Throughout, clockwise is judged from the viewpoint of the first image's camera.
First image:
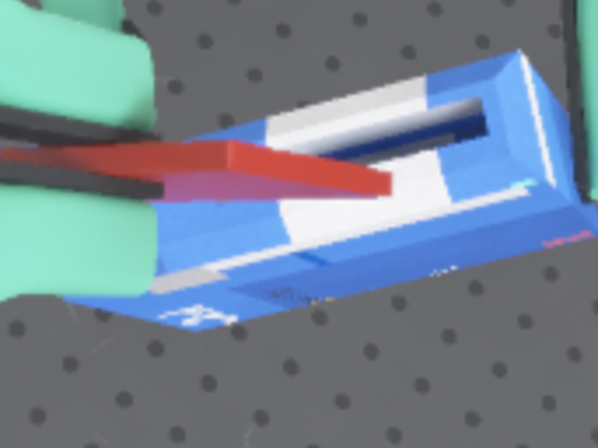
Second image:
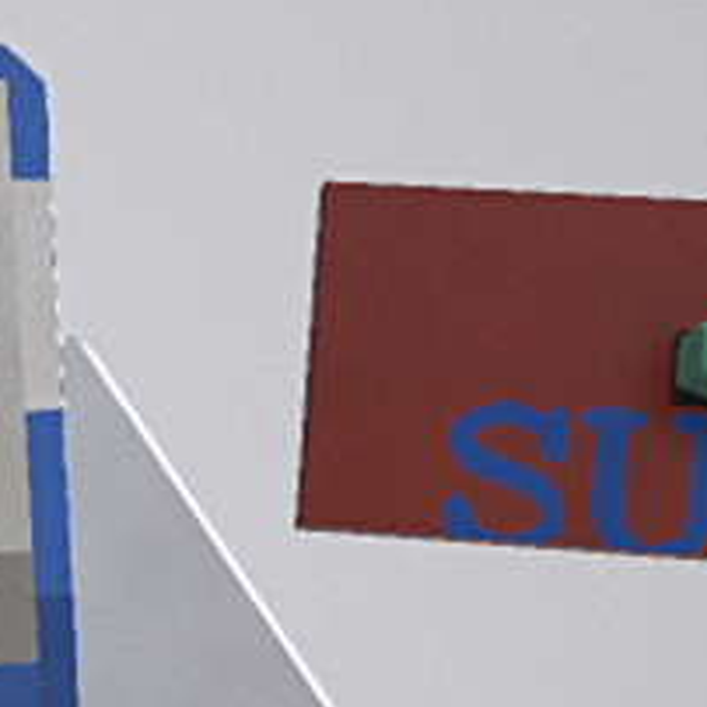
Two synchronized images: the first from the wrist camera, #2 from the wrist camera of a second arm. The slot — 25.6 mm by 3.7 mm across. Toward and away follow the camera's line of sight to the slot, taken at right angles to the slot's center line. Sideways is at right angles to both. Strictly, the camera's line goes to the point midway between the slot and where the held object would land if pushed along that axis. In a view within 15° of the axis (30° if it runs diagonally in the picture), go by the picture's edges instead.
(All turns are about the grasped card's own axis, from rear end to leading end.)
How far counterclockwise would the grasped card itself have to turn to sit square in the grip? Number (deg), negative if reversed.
1.8
